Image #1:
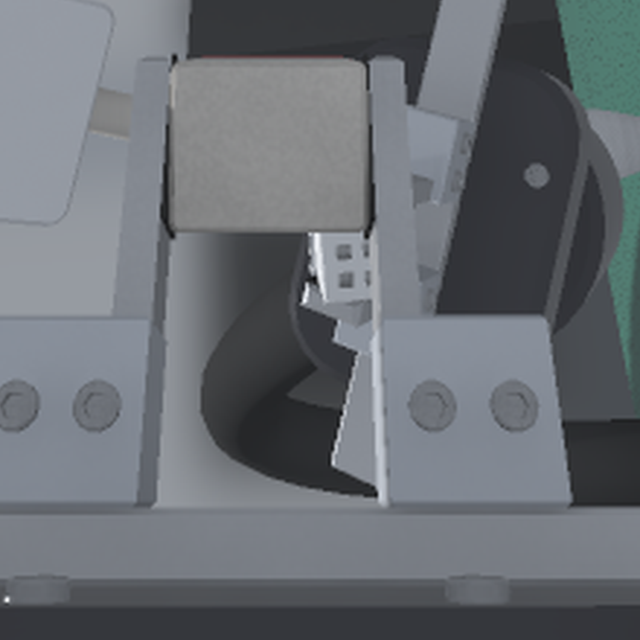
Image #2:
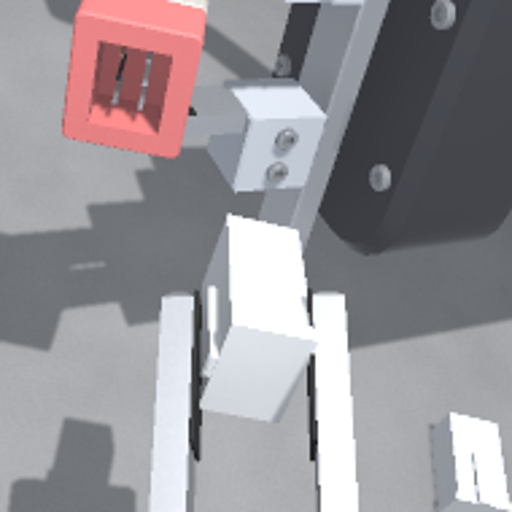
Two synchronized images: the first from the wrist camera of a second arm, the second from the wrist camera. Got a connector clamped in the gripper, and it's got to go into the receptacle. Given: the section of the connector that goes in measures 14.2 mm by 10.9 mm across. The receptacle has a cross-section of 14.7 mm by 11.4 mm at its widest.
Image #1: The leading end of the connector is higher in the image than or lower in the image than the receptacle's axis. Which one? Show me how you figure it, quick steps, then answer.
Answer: Tip at (366, 264), receptacle at (272, 127)
Gap along the axis ≈ 17.6 mm
Pushed straight in, it lands at (377, 294)
Its miss has a component of 167.6 px down in the image
Scale that way ≈ 7.37 px/mm
Offset = 167.6 / 7.37 = 22.7 mm
=> Lower

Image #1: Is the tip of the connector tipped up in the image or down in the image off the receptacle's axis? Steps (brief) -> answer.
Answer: Tip at (366, 264)
20 mm back along its center line: (354, 242)
If it were straight, that would be at (357, 237)
The difference has a component of 5.7 px down in the image
At about 5.77 px/mm, that's 5.7 / 5.77 = 1.0 mm
Its rear end leans asin(1.0 / 20) = 3° that way, so its tip points up in the image
=> Up

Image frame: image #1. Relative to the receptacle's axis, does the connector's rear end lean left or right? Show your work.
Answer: Tip at (366, 264)
20 mm back along its center line: (354, 242)
If it were straight, that would be at (357, 237)
The difference has a component of 3.3 px left
At about 5.6 px/mm, that's 3.3 / 5.6 = 0.6 mm
Its rear end leans asin(0.6 / 20) = 2° that way, so its tip points right
=> Left

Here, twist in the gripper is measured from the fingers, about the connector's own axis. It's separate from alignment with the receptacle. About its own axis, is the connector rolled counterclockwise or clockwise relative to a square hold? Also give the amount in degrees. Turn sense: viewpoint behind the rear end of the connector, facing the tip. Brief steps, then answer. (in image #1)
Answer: Across its tip, its midline runs from (322, 268) to (411, 260)
Square in the fingers, that would run from (323, 252) to (410, 275)
So it's rolled about 19° clockwise
=> Clockwise, 19 degrees

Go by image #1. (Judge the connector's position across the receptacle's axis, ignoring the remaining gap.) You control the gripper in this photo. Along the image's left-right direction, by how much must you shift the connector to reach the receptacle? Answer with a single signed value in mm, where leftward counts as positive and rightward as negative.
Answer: +14.5 mm

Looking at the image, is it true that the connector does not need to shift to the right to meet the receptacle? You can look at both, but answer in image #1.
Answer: Yes
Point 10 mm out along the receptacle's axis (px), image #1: (274, 121)
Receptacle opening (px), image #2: (129, 90)
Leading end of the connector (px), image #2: (248, 257)
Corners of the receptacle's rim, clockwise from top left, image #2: (98, 40), (173, 56), (157, 136), (87, 122)
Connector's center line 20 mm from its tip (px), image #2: (255, 351)
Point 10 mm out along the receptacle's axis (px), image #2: (120, 122)
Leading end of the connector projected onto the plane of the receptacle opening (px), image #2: (250, 191)
